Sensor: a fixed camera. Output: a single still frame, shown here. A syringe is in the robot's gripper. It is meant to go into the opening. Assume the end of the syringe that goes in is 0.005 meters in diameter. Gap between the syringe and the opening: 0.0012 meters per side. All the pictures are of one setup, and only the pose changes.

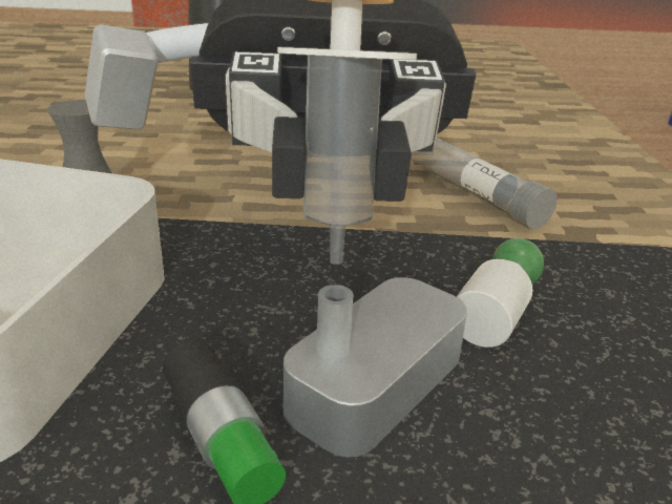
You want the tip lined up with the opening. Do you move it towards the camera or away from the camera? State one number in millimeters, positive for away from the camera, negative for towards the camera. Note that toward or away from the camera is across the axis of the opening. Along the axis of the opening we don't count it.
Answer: -6.4

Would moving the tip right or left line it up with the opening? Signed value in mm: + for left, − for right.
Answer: -0.4
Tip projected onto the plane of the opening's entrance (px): (335, 283)

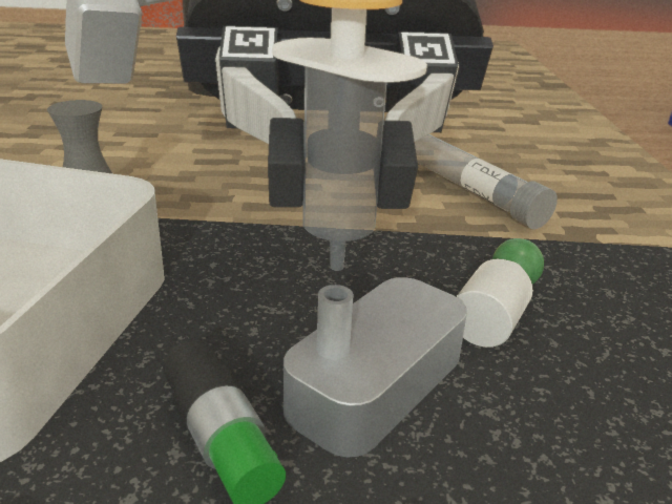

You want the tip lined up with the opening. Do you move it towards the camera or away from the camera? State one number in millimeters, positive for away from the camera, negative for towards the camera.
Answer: 0.0

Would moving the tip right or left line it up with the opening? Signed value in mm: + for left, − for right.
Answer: 0.0

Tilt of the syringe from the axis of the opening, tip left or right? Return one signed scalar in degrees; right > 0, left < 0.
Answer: 0
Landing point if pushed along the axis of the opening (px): (335, 294)

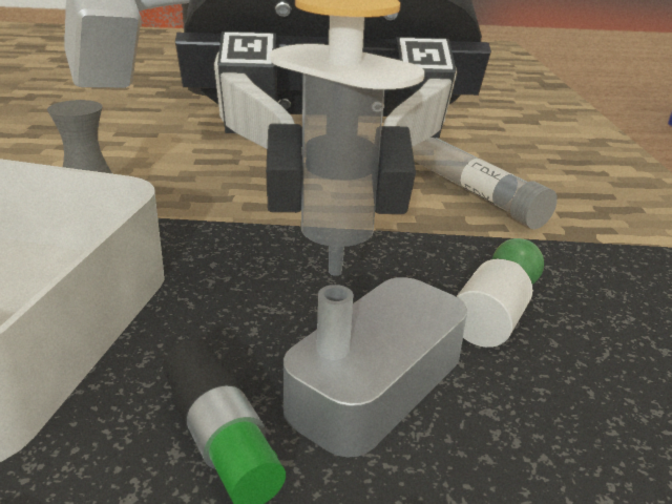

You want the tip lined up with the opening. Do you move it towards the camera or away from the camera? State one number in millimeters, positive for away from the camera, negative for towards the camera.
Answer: 0.2

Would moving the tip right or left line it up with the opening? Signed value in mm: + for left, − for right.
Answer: -0.5

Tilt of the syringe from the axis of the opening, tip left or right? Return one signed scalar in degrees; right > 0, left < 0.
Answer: 0
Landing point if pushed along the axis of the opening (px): (334, 294)

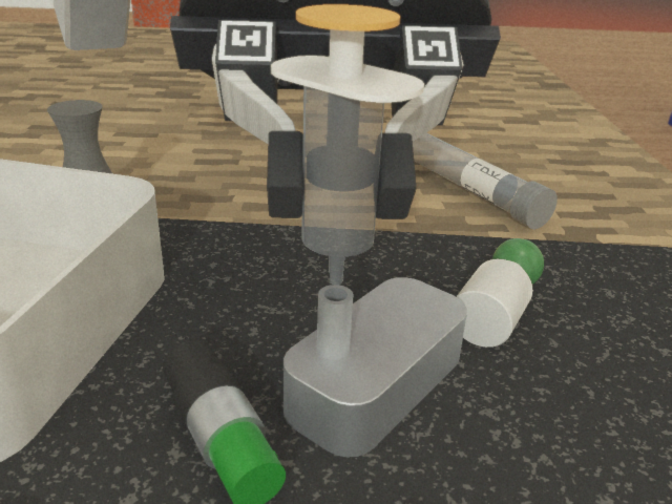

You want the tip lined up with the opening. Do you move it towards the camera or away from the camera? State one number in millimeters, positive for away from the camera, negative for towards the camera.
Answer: 0.7

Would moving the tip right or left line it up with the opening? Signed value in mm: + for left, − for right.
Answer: -0.1

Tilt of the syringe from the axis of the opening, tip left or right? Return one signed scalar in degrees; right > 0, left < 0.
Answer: 0
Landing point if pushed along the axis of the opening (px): (335, 295)

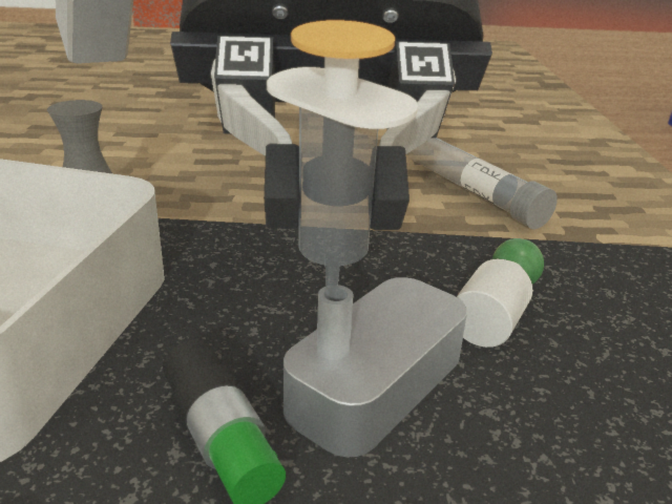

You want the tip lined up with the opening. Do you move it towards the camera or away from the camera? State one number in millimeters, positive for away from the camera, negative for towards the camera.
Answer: -4.6

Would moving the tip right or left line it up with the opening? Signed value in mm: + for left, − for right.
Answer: -1.4

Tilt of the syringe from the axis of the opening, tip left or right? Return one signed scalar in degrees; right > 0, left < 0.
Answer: 0
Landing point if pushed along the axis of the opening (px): (331, 286)

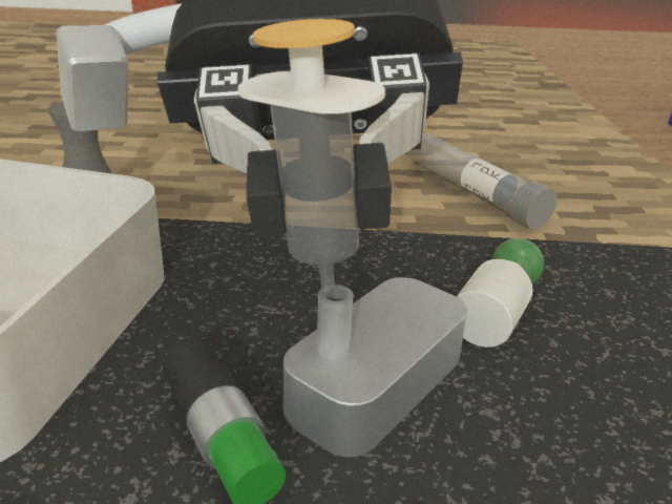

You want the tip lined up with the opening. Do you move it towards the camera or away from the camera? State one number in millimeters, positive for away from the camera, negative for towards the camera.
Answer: -2.1

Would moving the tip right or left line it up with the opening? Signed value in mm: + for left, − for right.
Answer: -2.6

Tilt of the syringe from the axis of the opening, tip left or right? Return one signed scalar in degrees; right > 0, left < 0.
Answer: 6
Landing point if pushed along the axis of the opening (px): (327, 290)
